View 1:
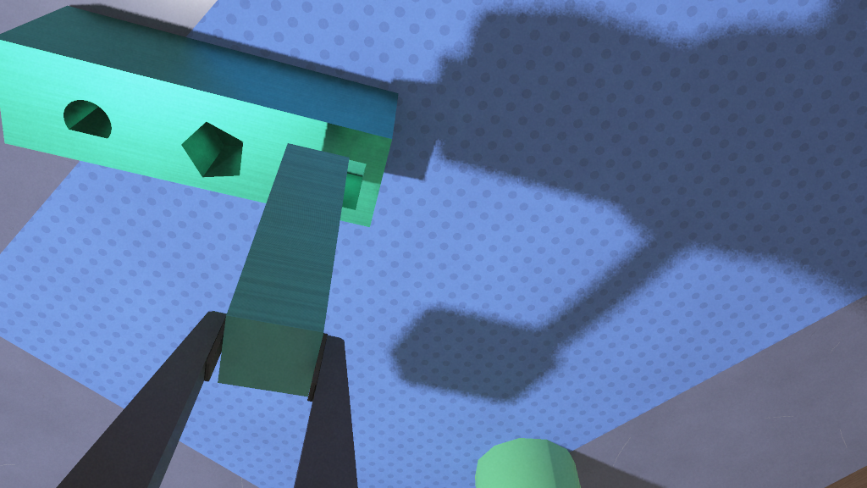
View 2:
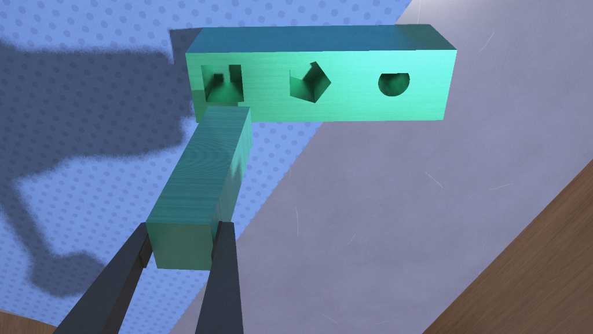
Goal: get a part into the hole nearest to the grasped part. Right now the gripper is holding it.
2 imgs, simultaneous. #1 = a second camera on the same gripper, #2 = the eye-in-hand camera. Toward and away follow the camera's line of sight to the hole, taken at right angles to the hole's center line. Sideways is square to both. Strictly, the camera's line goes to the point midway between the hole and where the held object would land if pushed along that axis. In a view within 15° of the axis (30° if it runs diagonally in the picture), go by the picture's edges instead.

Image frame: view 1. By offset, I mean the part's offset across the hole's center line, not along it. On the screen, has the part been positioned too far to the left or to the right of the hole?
It has been positioned too far to the left.
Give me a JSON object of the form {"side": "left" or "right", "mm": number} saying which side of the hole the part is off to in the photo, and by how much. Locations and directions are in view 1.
{"side": "left", "mm": 8}
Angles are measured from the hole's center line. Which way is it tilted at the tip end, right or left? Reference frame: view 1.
left
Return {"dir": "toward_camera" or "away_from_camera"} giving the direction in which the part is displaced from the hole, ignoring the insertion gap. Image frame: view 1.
{"dir": "toward_camera"}
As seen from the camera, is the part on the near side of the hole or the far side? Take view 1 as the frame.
near
